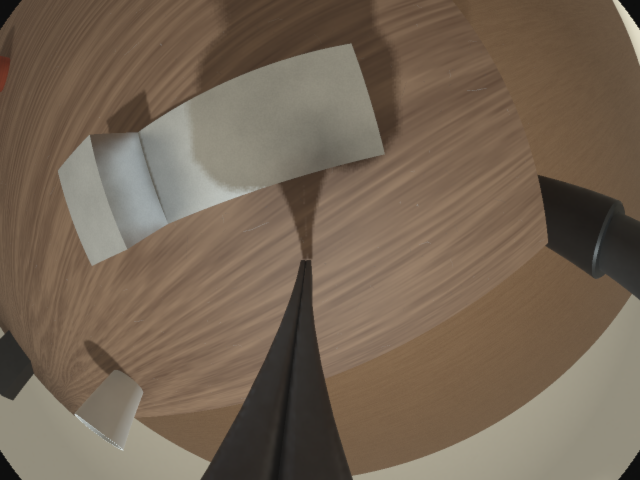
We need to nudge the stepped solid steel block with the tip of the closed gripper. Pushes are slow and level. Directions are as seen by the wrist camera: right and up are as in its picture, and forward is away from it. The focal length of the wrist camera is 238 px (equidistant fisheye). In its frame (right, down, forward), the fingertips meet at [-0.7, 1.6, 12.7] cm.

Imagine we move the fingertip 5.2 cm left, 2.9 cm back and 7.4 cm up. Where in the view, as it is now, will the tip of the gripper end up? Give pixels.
[201, 121]

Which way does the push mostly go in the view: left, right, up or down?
up

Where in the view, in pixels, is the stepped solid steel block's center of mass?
[169, 166]

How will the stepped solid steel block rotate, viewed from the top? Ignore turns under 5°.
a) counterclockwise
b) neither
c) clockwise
a
